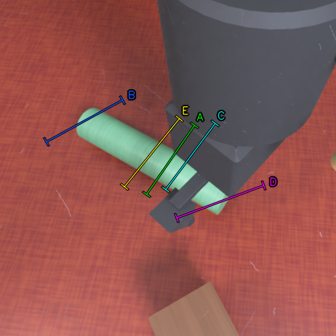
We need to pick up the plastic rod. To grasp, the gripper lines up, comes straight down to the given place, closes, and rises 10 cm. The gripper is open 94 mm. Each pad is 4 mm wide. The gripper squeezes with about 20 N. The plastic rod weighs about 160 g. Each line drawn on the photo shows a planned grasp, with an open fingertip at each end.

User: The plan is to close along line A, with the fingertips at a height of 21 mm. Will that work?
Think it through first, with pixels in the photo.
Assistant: Open fingertips: [146, 194] and [194, 125]
Way in: clear.
The fingers overlap it by 16 mm from their tips.
Width at the pads: 36 mm
Once gripped, the pads press on it about 10° from head-on.
Weight: about 160 g
Center of mass: [153, 158], 17 mm horizontally from the middle of where it's gripped
The pads can hold that.
Answer: Yes
